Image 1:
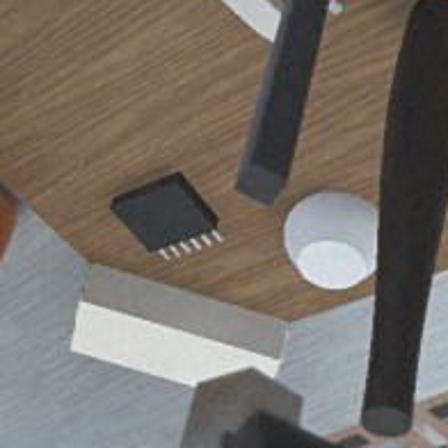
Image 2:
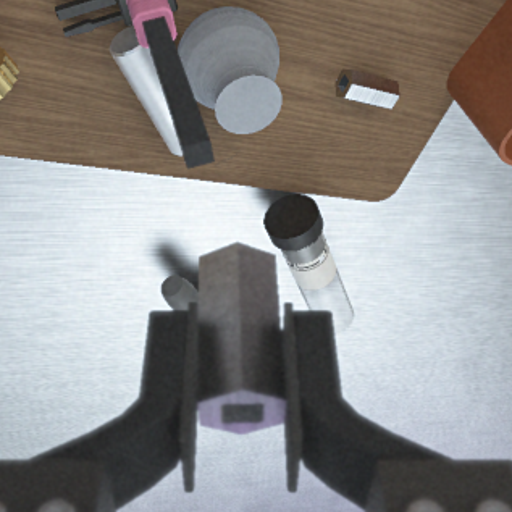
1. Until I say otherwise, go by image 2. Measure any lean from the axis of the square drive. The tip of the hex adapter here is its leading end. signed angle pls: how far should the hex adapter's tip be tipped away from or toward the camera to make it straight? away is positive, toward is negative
+2°

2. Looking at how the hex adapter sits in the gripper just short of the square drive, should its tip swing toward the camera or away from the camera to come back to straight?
Its tip should swing 2° away from the camera.

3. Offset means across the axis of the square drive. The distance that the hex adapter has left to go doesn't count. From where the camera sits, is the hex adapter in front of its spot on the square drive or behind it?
in front

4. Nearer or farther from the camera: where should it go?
farther

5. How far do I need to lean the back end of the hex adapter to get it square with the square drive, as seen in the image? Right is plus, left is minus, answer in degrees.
13°

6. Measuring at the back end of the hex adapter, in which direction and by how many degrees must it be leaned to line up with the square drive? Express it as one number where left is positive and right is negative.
-13°

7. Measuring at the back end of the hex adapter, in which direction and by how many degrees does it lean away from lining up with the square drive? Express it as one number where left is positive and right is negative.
+13°

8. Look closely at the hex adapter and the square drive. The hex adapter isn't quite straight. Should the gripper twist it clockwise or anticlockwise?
anticlockwise

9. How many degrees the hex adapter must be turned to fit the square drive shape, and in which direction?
7° counterclockwise

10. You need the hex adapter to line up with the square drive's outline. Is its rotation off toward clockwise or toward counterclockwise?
It's off toward clockwise.
